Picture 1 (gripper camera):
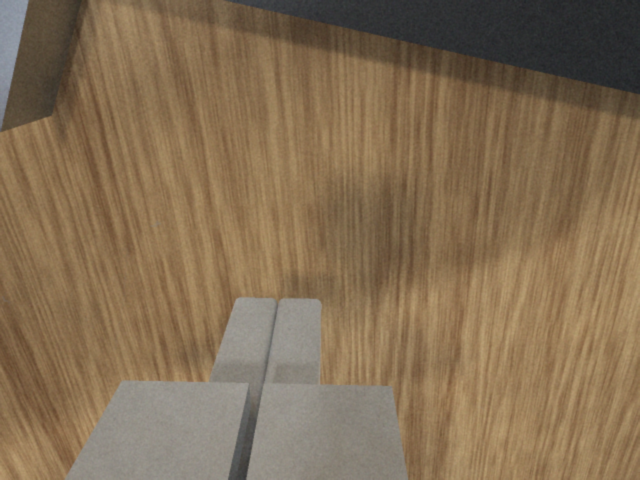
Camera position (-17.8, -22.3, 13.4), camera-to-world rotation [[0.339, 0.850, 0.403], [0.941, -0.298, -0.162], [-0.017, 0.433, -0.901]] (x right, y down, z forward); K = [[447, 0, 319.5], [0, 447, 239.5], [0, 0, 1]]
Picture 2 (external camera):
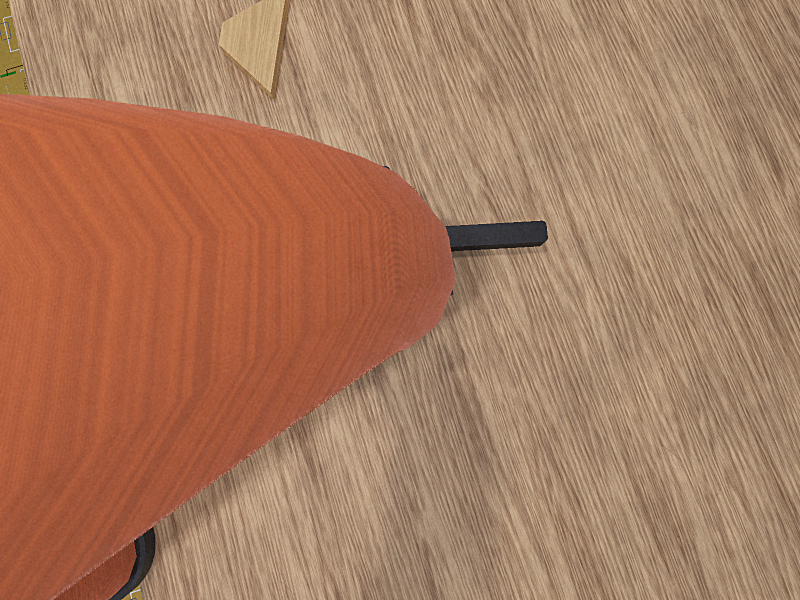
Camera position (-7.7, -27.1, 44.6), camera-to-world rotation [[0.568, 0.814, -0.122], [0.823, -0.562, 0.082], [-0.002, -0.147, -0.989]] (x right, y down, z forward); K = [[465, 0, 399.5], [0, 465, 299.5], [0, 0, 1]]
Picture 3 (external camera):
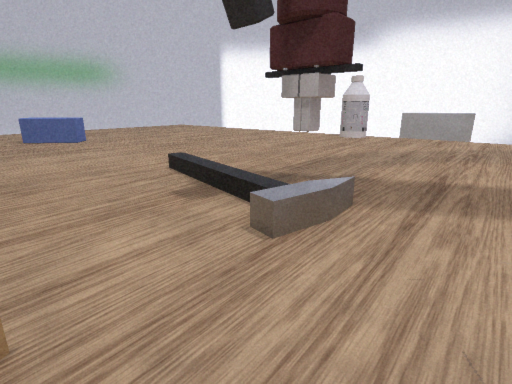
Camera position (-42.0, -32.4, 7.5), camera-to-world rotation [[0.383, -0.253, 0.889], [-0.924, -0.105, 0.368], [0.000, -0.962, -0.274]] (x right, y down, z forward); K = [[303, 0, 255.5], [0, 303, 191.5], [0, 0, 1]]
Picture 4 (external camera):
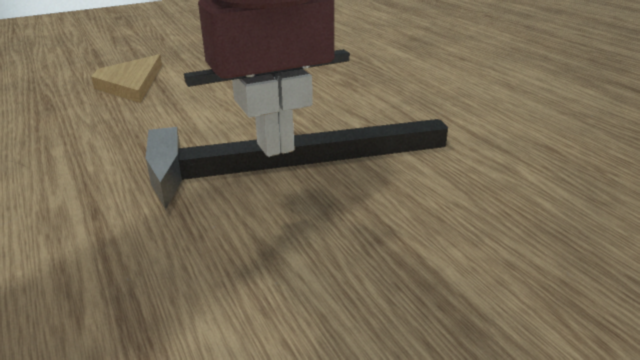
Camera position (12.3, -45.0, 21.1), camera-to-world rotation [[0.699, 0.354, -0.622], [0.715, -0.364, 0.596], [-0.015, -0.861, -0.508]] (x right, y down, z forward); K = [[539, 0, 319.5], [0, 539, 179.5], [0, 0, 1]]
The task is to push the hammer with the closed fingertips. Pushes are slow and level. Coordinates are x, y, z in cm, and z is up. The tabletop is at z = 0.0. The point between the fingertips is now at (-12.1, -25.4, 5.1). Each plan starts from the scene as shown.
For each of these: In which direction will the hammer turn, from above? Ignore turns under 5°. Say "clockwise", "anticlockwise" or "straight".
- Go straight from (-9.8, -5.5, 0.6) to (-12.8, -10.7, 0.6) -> straight
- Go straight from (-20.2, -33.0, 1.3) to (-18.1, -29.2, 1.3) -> anticlockwise
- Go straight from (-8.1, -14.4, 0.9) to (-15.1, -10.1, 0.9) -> anticlockwise
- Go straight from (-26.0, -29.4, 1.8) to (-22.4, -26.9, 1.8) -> straight
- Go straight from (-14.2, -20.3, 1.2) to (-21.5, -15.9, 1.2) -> anticlockwise
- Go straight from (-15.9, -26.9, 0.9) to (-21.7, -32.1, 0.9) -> clockwise
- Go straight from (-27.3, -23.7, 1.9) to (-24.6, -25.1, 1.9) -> straight
